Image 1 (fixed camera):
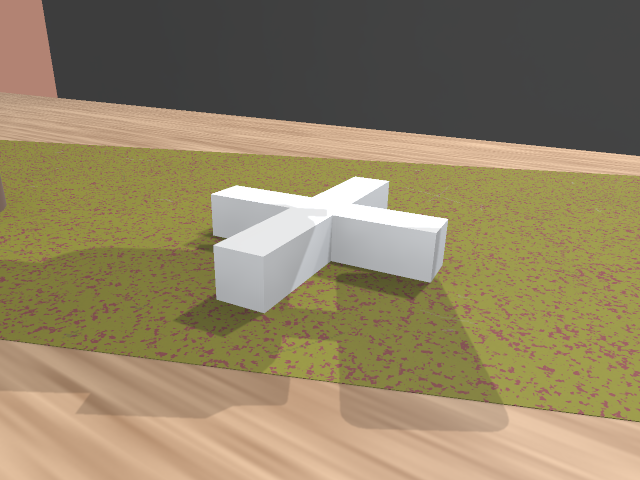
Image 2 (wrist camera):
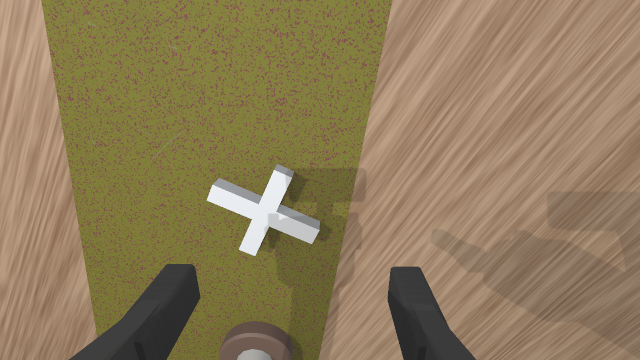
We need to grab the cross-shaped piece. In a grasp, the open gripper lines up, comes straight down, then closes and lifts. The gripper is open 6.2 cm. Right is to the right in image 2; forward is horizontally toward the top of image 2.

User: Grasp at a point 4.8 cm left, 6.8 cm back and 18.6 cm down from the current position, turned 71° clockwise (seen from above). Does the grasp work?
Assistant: Yes.
